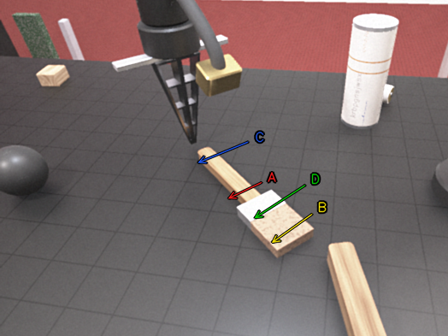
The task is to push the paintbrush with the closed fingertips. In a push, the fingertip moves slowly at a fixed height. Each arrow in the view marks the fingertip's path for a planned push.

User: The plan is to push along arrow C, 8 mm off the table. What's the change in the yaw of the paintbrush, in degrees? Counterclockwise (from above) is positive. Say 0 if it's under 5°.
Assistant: 13
